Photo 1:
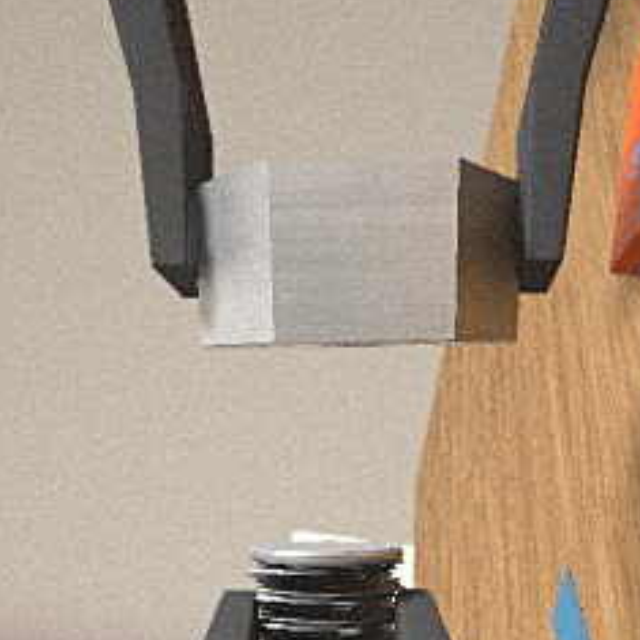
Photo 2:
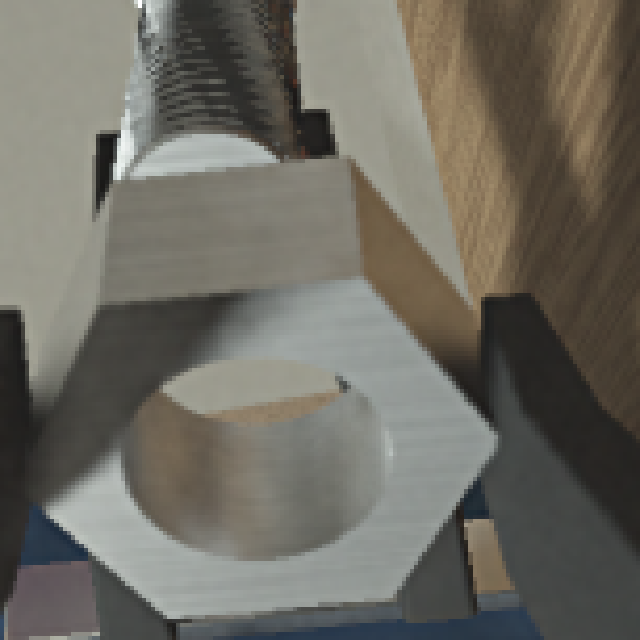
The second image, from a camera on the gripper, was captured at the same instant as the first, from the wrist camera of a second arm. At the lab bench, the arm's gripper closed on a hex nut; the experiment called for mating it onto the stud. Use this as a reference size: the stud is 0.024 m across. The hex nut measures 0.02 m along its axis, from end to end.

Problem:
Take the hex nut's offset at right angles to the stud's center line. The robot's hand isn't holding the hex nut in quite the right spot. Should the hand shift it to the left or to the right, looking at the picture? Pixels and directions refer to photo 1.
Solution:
It should shift it to the left.

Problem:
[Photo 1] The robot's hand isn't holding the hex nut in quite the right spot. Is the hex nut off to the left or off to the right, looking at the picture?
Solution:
It's off to the right.

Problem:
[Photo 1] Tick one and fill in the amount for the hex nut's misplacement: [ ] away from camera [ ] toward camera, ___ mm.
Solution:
Away from camera, 0.9 mm

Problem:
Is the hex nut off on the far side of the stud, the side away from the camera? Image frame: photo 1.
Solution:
Yes

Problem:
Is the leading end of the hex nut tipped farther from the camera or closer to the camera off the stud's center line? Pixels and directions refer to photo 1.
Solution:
farther

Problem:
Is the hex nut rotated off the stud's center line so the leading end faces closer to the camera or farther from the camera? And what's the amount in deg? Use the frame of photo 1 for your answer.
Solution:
farther, 6°
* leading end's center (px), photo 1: (359, 345)
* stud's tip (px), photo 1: (325, 545)
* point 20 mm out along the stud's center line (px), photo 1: (325, 403)
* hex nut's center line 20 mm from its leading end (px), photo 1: (358, 188)
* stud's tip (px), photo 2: (211, 220)
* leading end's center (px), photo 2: (254, 331)
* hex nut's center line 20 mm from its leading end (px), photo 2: (257, 461)
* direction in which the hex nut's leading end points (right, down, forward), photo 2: [-0.03, -0.64, 0.77]
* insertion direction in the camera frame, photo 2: [-0.03, -0.56, 0.83]
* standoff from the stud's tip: 27.9 mm
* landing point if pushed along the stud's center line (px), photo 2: (251, 209)
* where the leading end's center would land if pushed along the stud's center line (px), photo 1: (358, 544)
